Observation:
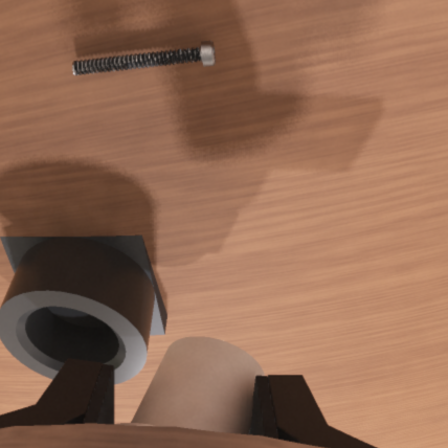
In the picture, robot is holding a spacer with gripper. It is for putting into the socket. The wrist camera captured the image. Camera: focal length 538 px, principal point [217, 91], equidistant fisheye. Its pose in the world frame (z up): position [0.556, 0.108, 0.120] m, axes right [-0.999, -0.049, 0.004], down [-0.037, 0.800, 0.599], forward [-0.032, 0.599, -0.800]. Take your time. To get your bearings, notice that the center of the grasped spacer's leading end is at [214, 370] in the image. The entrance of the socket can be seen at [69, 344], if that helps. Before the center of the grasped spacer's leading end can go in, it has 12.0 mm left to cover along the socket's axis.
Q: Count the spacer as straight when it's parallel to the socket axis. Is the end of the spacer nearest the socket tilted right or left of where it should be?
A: right
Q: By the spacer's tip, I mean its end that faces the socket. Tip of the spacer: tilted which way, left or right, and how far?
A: 15.7° to the right
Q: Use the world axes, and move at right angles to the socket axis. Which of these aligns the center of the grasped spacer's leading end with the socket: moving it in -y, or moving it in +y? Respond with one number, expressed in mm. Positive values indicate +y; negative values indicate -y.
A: 10.3
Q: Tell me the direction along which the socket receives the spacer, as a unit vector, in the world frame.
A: [-0.03, 0.21, -0.98]
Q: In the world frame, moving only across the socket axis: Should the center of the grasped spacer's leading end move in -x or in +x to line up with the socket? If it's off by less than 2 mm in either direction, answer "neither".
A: +x
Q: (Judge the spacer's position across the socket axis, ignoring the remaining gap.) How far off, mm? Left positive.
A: -34.9 mm
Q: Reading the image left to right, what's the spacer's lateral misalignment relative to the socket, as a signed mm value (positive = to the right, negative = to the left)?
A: +34.9 mm
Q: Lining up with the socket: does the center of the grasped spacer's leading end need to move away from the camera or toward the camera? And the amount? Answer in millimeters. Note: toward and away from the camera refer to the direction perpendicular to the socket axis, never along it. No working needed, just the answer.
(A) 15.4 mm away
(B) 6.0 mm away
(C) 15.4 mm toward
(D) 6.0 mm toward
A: A
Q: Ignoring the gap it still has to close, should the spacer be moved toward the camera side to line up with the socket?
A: No
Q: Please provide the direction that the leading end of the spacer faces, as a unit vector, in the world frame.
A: [-0.30, 0.20, -0.93]
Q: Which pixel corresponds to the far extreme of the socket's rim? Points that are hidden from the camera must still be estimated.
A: [69, 370]
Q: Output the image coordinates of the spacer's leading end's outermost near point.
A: [224, 341]
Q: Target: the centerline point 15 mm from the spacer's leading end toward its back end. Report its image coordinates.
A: [193, 423]
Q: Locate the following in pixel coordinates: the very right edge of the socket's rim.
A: [118, 353]
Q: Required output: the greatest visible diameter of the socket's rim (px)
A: 98 px
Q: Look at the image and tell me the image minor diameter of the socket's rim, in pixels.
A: 55 px
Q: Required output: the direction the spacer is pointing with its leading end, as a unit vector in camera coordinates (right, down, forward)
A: [0.29, -0.39, 0.88]
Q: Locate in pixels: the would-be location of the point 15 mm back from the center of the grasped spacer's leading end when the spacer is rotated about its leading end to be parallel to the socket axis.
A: [213, 426]
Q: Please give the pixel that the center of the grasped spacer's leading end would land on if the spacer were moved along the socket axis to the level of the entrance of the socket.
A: [215, 330]
